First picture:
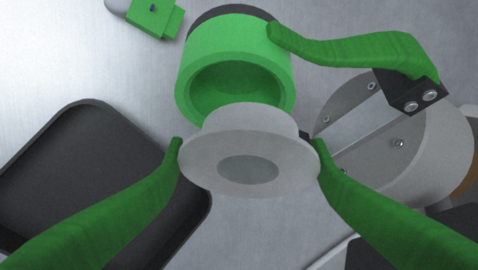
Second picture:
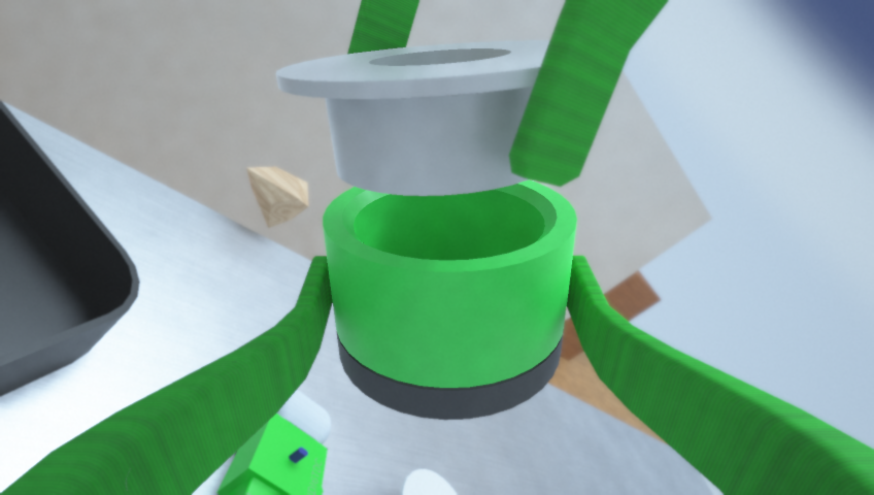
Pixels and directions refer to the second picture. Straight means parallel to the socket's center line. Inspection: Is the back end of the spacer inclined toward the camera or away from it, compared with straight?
The back end is inclined 2° away from the camera.

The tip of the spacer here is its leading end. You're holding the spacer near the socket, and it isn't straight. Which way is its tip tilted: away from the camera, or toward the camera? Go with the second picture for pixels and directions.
toward

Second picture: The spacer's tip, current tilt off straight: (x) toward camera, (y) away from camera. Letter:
x

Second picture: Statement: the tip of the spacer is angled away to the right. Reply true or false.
true

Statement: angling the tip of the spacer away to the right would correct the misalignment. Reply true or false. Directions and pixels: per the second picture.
false

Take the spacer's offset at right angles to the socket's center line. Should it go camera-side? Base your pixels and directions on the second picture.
No.

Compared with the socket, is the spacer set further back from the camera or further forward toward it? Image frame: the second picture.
Further forward

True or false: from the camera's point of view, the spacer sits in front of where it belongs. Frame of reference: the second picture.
True
